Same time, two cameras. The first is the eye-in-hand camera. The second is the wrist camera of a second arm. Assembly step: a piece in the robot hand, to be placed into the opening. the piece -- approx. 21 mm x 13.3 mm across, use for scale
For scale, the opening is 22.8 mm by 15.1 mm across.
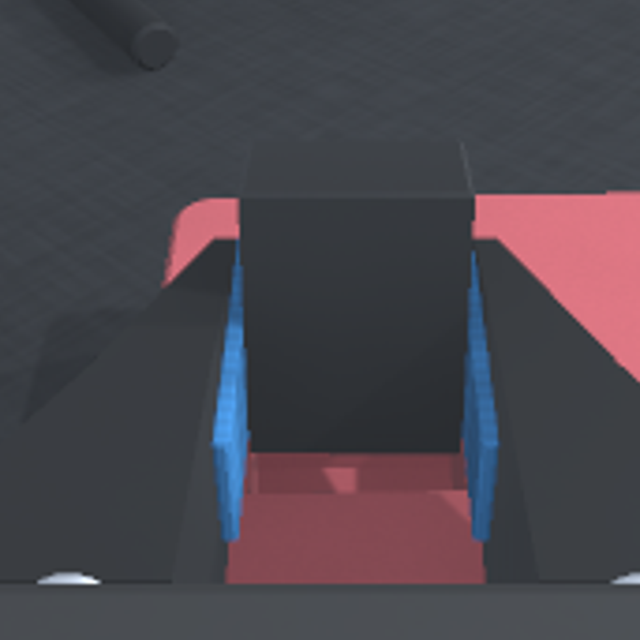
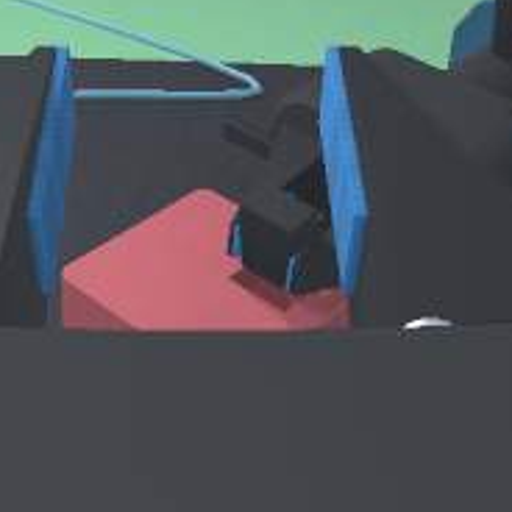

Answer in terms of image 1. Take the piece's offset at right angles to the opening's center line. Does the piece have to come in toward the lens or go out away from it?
out
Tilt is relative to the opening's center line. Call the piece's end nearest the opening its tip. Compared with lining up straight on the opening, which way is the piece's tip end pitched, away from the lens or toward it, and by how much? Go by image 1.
Toward the lens, 10°
